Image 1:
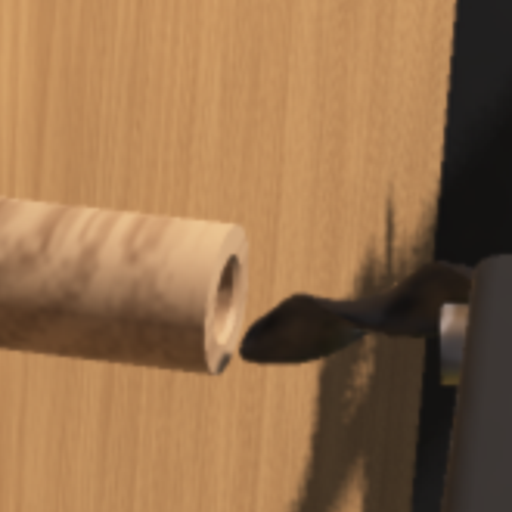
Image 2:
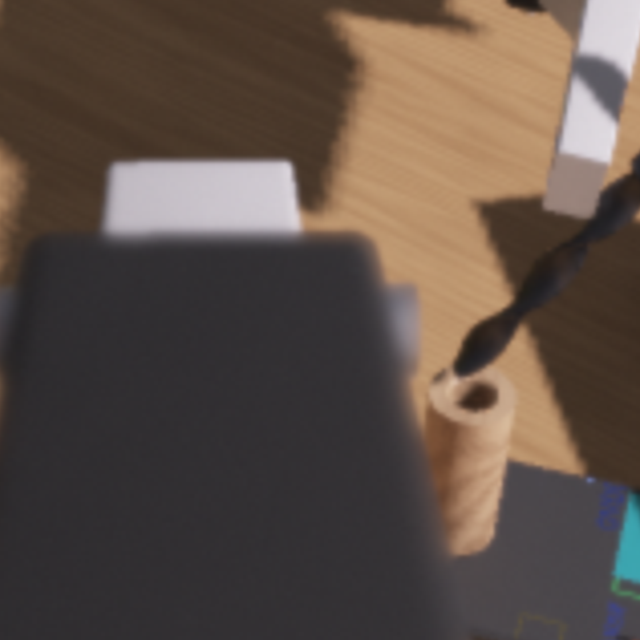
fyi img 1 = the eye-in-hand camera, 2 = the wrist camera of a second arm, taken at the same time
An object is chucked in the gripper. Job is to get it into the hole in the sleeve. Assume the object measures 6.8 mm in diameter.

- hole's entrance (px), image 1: [227, 299]
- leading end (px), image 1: [258, 337]
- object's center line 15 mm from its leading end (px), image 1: [372, 312]
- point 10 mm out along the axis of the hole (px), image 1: [326, 311]
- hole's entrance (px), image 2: [472, 393]
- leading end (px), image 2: [459, 369]
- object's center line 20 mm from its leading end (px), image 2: [535, 289]
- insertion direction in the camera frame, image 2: [0.01, 0.72, 0.69]
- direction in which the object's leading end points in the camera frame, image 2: [-0.55, 0.67, 0.50]
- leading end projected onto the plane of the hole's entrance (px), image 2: [457, 383]
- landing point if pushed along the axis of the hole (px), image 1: [224, 333]
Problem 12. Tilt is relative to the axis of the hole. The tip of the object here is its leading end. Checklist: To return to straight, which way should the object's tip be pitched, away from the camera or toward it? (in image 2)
The tip should be pitched 15° away from the camera.
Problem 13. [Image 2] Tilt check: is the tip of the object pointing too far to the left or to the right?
left
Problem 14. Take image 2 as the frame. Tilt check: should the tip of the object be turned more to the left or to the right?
right
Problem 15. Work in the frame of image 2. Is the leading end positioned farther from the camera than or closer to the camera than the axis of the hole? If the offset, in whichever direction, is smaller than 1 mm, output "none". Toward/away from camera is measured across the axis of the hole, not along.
farther
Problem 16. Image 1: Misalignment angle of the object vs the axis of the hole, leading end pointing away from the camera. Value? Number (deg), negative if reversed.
32
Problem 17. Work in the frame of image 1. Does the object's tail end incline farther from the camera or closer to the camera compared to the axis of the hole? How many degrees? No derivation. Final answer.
32° closer
